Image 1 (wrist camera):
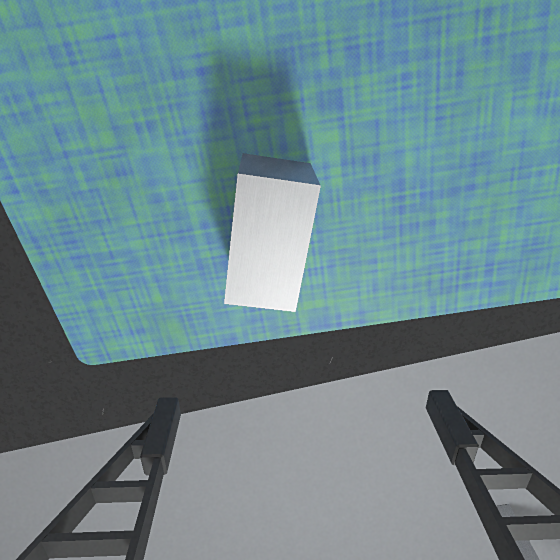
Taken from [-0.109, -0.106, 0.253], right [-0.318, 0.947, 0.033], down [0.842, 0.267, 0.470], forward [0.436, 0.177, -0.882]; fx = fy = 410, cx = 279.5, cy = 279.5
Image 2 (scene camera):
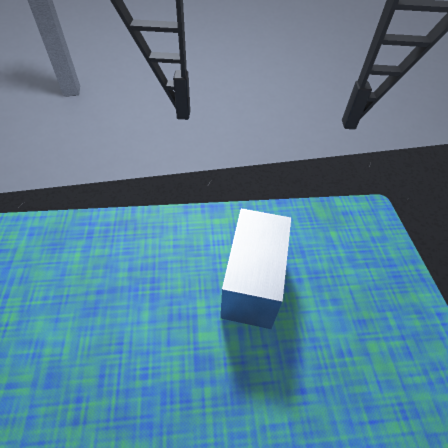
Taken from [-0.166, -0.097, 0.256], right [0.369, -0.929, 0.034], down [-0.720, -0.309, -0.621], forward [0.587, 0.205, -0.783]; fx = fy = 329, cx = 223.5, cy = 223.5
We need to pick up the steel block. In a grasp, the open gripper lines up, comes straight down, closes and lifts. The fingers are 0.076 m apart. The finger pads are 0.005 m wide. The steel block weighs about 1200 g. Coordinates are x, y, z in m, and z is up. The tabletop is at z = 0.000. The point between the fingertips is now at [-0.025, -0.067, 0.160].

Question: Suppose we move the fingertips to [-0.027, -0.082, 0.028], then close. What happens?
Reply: It's held firmly, and lifts cleanly.

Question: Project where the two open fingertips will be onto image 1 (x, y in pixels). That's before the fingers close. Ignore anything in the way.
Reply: [197, 229] and [327, 227]

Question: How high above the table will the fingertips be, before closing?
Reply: 0.028 m

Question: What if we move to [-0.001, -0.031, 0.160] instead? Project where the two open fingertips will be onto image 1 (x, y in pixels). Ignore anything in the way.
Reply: [268, 476] and [485, 469]

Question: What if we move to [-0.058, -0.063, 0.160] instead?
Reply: [219, 323] and [494, 316]

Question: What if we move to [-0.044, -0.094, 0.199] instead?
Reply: [22, 454] and [419, 441]

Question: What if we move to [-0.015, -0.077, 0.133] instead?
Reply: [160, 363] and [365, 358]

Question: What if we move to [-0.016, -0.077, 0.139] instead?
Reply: [158, 374] and [370, 368]

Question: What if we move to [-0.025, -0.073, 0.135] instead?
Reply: [174, 349] and [386, 344]

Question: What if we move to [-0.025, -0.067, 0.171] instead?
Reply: [172, 434] and [440, 426]
